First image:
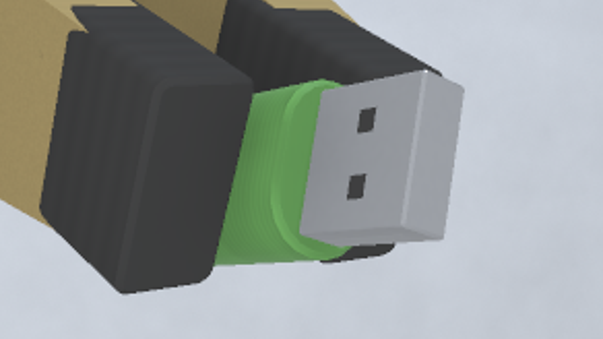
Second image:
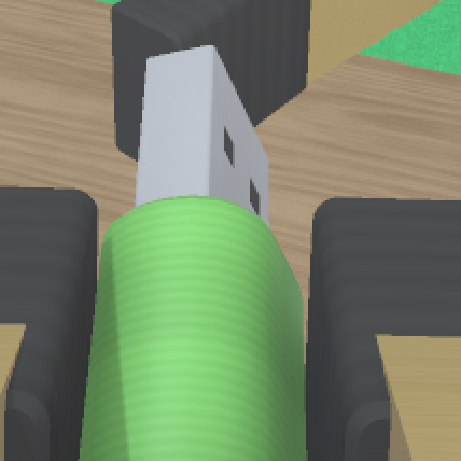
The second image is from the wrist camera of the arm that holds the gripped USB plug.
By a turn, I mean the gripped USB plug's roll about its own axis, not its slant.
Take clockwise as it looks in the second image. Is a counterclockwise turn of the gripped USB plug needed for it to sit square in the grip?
no

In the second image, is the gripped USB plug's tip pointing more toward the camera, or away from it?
away

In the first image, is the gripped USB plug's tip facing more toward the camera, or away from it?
toward
